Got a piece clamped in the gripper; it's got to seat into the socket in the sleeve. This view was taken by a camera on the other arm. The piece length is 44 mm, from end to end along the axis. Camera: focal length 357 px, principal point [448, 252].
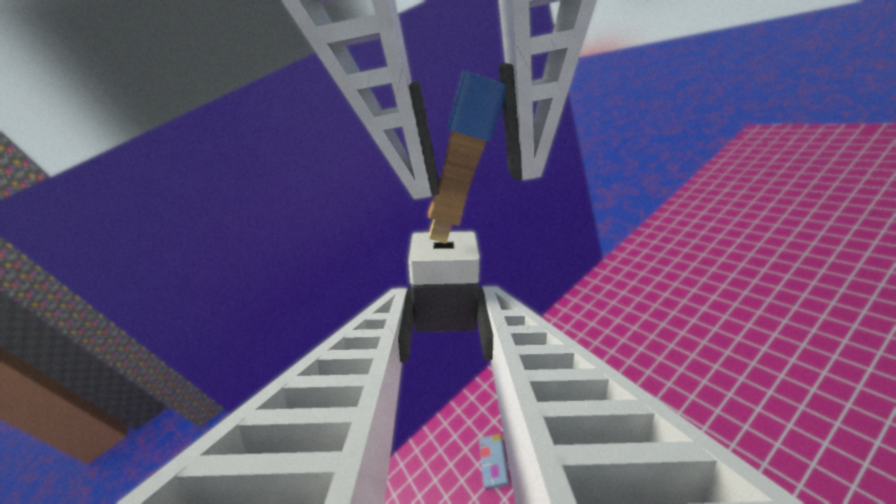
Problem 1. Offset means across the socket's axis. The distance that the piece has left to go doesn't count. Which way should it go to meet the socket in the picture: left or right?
Right

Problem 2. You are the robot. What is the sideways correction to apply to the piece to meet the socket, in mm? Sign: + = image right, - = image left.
+2 mm

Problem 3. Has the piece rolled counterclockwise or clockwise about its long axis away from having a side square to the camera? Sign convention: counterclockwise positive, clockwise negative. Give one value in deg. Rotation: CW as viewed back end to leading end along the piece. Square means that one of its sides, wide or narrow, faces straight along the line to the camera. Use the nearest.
7

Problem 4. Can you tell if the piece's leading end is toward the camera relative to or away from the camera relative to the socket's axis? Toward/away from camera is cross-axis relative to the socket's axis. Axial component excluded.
toward

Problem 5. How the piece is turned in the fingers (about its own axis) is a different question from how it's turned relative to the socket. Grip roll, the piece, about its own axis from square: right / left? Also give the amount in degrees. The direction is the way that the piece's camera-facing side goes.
0°

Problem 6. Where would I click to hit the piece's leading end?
[437, 238]

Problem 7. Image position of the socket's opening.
[443, 245]

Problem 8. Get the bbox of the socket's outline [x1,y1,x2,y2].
[433, 241, 453, 248]

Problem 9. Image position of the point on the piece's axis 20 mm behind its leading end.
[456, 174]

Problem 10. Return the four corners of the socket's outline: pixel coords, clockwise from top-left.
[434, 242], [453, 241], [453, 248], [433, 248]

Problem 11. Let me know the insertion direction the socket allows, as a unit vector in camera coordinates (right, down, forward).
[0.01, 0.88, 0.48]

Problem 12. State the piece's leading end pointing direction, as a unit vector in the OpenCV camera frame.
[-0.27, 0.85, 0.46]

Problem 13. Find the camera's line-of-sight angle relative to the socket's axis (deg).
62°

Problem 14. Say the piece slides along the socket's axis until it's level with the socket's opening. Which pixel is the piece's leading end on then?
[438, 249]
